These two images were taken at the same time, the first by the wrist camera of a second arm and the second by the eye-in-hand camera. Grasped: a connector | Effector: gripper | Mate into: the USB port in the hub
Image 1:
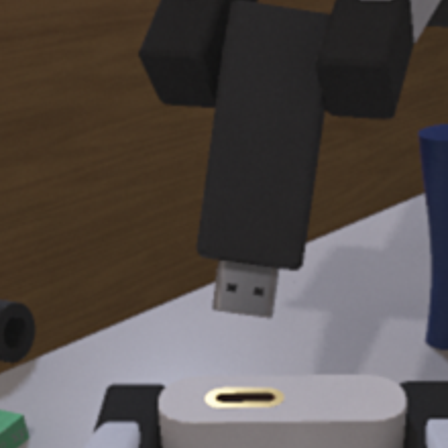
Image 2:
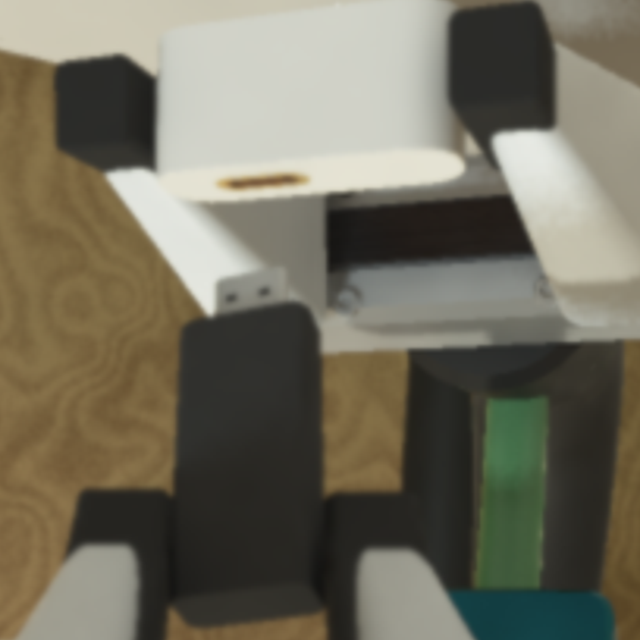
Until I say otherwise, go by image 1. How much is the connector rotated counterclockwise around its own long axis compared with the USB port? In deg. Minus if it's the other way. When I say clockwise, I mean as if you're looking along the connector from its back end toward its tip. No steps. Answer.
-1
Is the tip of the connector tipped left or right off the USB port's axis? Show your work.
Tip at (242,314)
30 mm back along its center line: (273,89)
If it were straight, that would be at (233,82)
The difference has a component of 41.7 px right
At about 8.01 px/mm, that's 41.7 / 8.01 = 5.2 mm
Its back end leans asin(5.2 / 30) = 10° that way, so its tip points left
=> Left
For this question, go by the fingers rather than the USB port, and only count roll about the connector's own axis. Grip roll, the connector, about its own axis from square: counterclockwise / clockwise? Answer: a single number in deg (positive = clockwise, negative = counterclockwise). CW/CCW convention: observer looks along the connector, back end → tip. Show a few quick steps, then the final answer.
Across its tip, its midline runs from (212,310) to (272,318)
Square in the fingers, that would run from (214,310) to (270,318)
So it's rolled about 18° counterclockwise
=> -18
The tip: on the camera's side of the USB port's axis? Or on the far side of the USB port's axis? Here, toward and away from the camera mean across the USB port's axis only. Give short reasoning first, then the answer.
Image 1: tip at (242,314), USB port at (245,397)
Image 2: tip at (251,277), USB port at (262,181)
Let g be the gap along the axis, d the offset away from image 1's camera, and s the offset to the right in image 1
s ≈ 0.0 mm
In image 1 it looks 11.3 mm out along the axis: 0.86 g + 0.52 d = 11.3
In image 2 it looks 10.1 mm out along the axis: 0.96 g - 0.26 d - 0.11 s = 10.1
Solving: g = 11.3 mm, d = 3.0 mm
=> Far side
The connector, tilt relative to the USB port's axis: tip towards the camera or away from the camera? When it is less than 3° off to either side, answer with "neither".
Towards
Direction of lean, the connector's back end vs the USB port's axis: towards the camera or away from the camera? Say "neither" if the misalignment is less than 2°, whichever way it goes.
Away
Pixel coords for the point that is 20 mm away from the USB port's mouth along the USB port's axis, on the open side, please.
(240,263)
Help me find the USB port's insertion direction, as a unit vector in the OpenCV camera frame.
[0.01, 0.86, 0.51]
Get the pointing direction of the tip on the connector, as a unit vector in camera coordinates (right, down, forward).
[-0.14, 0.99, 0.08]
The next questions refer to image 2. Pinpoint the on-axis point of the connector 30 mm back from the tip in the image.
(248,518)
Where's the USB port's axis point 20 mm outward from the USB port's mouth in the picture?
(261,360)
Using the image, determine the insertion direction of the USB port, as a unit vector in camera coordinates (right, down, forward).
[0.01, -1.00, 0.05]
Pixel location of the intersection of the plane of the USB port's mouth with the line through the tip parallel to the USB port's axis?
(252,174)
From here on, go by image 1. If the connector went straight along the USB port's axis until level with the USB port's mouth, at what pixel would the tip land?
(244,387)
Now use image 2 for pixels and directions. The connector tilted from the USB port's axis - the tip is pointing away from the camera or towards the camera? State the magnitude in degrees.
Away, 28°
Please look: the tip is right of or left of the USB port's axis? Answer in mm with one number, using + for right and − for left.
-1.1
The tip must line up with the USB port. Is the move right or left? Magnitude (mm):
Right, 1.1 mm
